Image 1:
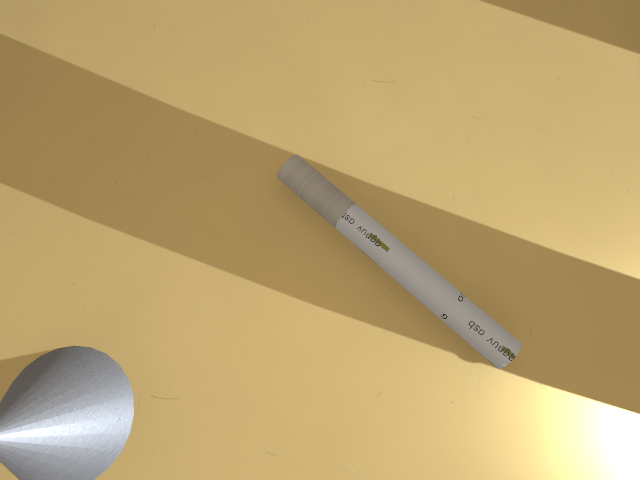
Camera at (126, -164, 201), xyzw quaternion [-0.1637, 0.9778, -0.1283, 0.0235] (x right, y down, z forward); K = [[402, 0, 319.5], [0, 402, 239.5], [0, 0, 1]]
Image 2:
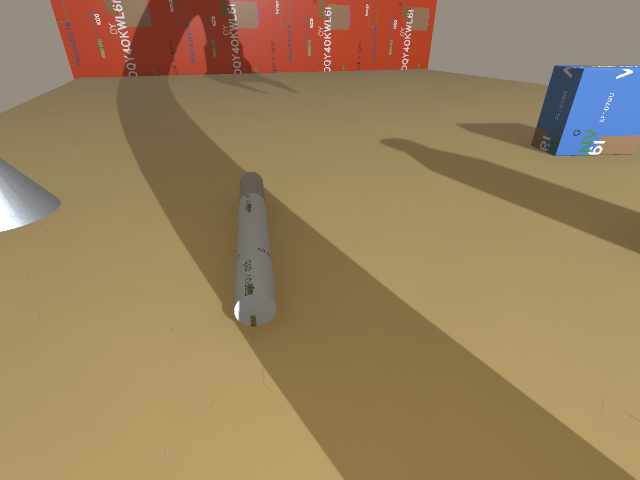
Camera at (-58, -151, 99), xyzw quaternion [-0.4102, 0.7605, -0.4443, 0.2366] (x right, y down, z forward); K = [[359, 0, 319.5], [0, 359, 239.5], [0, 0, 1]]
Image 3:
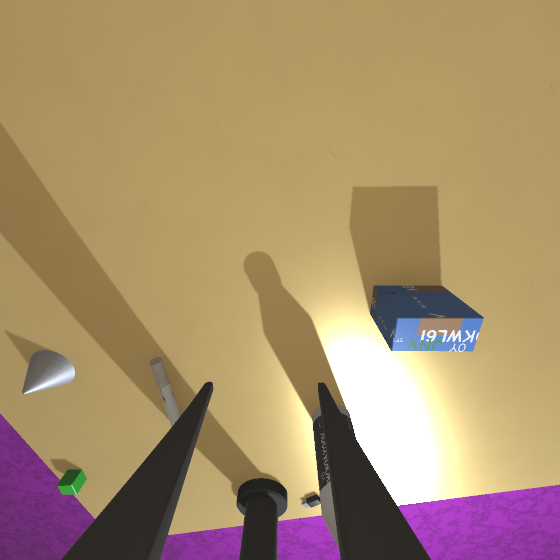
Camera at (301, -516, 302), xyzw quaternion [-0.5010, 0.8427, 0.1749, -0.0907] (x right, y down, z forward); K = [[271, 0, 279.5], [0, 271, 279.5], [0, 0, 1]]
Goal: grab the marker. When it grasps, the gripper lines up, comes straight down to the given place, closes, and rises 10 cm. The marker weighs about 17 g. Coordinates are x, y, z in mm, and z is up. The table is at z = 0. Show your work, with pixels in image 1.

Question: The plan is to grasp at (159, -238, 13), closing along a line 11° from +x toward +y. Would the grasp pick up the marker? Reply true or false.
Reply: Open fingertips: (261, 176) and (353, 188)
Their height above the table: 13 mm
Way in: clear.
The fingers overlap it by 4 mm from their tips.
They meet a corner or a slope.
That's too steep for friction to hold.
Answer: false
